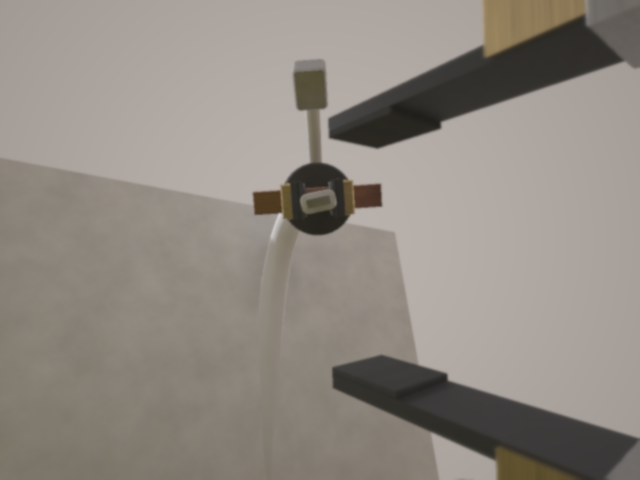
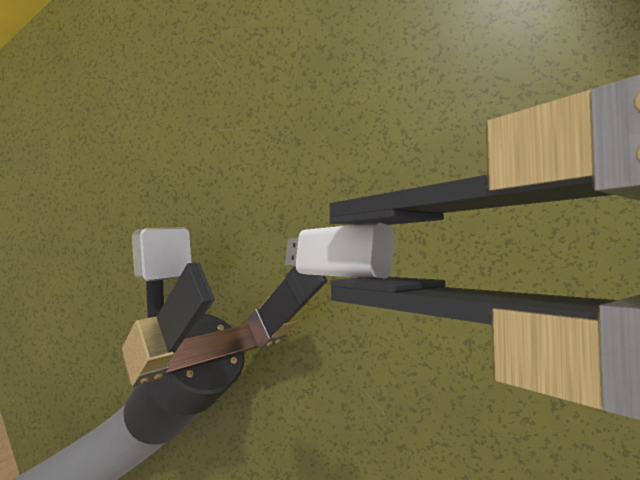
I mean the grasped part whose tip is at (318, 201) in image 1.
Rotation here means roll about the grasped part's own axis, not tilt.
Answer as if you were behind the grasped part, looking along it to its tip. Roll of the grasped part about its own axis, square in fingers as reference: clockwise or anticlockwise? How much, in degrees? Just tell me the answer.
clockwise, 9 degrees

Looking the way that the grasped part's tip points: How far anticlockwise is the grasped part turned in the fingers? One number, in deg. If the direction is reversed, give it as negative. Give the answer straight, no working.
-9

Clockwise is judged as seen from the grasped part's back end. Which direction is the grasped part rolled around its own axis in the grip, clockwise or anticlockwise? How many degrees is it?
clockwise, 9 degrees

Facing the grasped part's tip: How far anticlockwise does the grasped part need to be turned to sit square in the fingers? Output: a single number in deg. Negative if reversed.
-9
